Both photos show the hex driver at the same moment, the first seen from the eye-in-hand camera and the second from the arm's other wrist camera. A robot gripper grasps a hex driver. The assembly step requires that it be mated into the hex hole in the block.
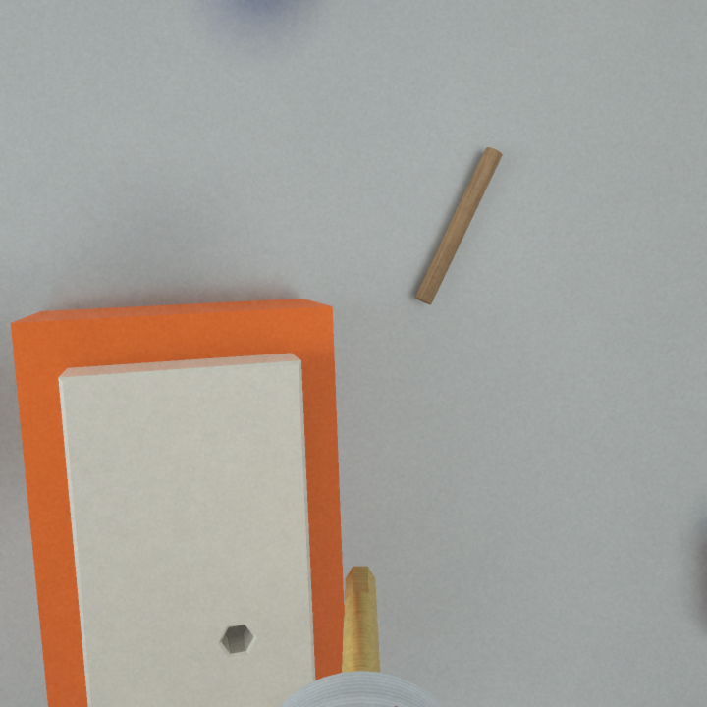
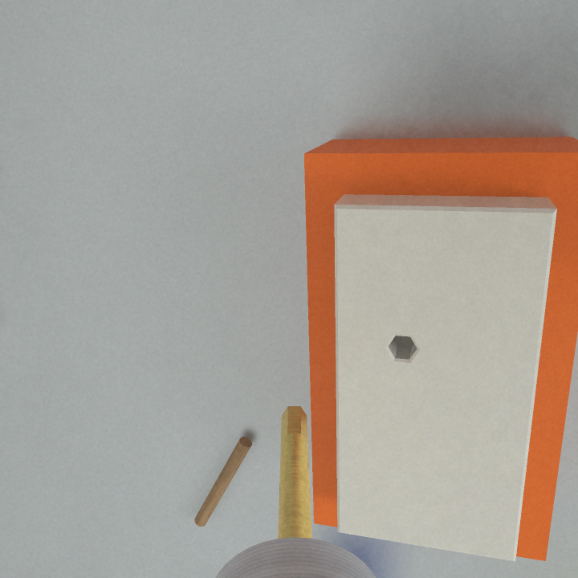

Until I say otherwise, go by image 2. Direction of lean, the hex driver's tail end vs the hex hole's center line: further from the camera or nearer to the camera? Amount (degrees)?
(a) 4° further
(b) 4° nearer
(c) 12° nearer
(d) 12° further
b
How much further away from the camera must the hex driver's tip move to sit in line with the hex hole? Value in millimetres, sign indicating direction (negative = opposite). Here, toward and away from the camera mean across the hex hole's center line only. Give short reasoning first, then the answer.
Image 2: leading end at (294, 414), hex hole at (402, 348)
Image 1: leading end at (360, 577), hex hole at (237, 640)
Let g be the gap along the axis, d the offset away from image 2's camera, and s the offset to the right in image 2
s ≈ -15.6 mm
In image 2 it looks 17.4 mm out along the axis: 0.43 g + 0.89 d + 0.14 s = 17.4
In image 1 it looks -4.4 mm out along the axis: 0.49 g - 0.8 d - 0.36 s = -4.4
Solving: g = 8.7 mm, d = 17.8 mm
Final answer: -17.8
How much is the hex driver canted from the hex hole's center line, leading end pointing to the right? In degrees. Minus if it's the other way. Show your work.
Leading end at (294, 414)
30 mm back along its center line: (294, 522)
If it were straight, that would be at (243, 518)
The difference has a component of 49.4 px to the right
At about 6.64 px/mm, that's 49.4 / 6.64 = 7.4 mm
Its tail end leans asin(7.4 / 30) = 14° that way, so its leading end points to the left
Final answer: -14
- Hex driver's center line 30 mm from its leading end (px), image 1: (361, 684)
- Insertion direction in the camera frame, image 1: [-0.26, -0.12, 0.96]
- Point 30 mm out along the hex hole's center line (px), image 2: (385, 433)
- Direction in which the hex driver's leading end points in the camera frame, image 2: [0.00, -0.33, 0.94]
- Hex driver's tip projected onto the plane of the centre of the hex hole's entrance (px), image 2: (304, 393)
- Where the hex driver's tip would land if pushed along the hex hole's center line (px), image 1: (347, 557)
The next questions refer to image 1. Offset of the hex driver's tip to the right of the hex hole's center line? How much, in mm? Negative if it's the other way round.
22.9
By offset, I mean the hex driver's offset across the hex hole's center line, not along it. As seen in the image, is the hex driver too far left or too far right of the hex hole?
Too far right
